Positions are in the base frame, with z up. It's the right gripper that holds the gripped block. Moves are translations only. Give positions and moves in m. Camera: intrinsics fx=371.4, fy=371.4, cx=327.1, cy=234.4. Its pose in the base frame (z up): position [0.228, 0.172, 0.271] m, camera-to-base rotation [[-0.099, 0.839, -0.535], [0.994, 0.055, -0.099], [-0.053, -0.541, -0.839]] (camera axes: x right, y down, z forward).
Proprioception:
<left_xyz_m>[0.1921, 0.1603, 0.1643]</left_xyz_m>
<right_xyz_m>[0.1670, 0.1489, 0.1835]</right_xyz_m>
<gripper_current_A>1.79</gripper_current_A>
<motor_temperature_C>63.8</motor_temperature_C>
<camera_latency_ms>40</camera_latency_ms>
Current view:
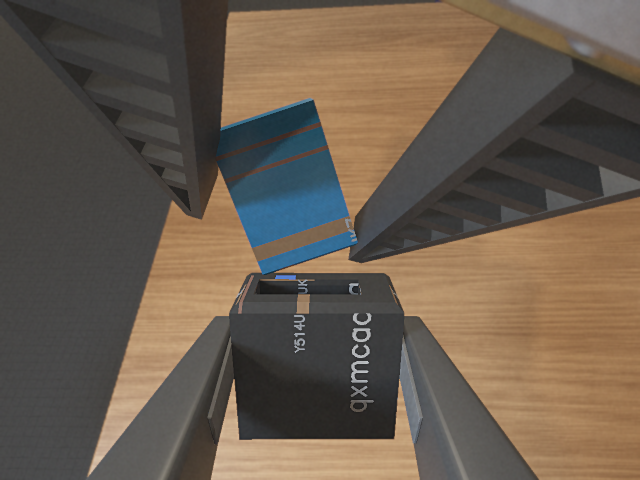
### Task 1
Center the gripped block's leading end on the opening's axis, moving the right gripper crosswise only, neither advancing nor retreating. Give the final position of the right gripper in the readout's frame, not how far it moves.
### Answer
[0.1720, 0.1493, 0.1877]
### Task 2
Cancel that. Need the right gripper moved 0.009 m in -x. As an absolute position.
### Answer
[0.1580, 0.1489, 0.1835]
